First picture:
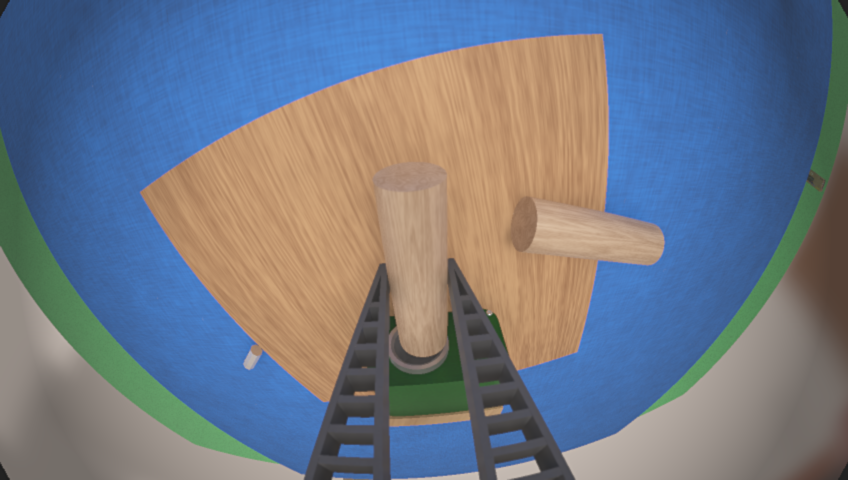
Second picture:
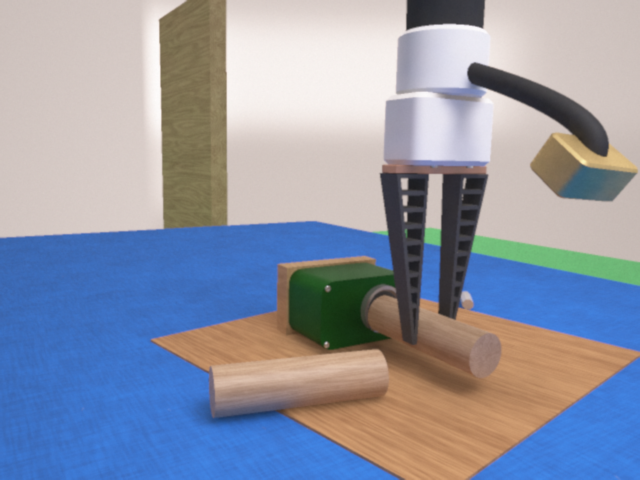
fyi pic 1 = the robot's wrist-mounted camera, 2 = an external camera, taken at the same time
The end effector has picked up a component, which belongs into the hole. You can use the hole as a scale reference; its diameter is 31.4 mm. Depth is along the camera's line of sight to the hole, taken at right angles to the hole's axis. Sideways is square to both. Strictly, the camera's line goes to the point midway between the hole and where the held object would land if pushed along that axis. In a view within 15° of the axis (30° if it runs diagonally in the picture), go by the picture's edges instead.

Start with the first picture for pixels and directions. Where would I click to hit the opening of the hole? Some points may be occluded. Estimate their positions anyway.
(417, 342)
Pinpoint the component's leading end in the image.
(423, 337)
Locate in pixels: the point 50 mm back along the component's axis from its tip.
(418, 283)
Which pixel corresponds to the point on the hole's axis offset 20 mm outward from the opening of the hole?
(415, 324)
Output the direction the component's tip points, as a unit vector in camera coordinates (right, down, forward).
[0.05, 0.81, 0.59]
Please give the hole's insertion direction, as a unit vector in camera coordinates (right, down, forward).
[0.04, 0.81, 0.59]
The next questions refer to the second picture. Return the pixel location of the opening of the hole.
(384, 309)
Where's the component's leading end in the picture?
(382, 313)
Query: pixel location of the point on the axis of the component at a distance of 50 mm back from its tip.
(422, 330)
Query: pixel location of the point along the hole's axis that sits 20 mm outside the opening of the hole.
(399, 315)
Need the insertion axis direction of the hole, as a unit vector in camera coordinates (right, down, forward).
[-0.52, -0.14, 0.85]
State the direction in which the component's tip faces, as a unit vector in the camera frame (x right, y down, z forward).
[-0.52, -0.14, 0.84]
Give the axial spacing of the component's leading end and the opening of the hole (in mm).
3.0 mm
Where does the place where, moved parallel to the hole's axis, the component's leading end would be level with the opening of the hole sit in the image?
(380, 312)
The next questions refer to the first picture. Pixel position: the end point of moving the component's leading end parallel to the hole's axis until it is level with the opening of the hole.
(423, 339)
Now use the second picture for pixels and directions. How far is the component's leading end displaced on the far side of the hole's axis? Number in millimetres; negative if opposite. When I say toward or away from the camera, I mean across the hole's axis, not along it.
-2.9
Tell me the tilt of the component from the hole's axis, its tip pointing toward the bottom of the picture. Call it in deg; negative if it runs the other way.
0
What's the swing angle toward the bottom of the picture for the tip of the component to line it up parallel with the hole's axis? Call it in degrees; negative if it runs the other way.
0
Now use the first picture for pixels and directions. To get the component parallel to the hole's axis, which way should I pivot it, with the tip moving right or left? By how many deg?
0°
